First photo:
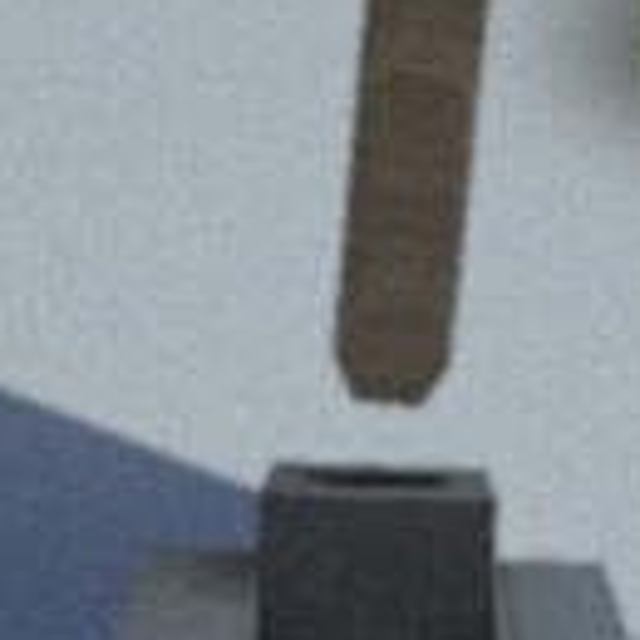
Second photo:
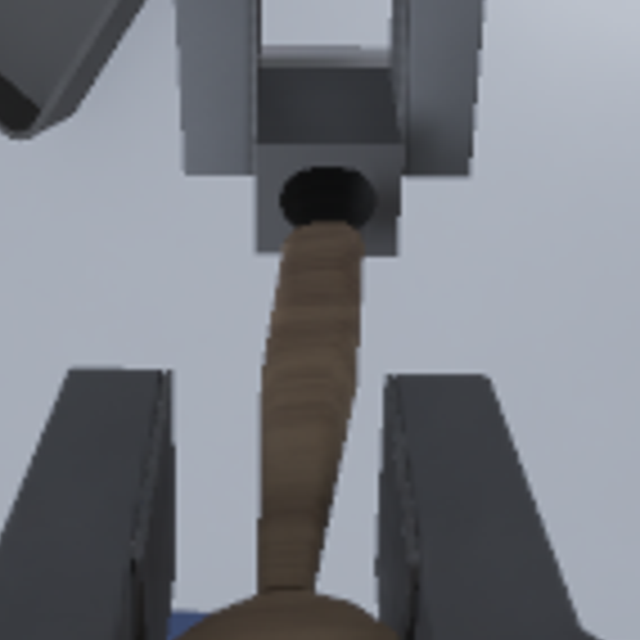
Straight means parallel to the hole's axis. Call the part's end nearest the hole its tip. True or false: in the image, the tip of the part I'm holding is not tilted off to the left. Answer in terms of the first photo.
False

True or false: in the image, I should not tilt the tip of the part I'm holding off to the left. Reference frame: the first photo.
True

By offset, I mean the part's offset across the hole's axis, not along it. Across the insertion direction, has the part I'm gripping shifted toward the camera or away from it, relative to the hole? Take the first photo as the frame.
It has shifted away from the camera.

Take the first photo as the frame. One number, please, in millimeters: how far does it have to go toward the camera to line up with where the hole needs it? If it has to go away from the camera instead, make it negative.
+2.8 mm
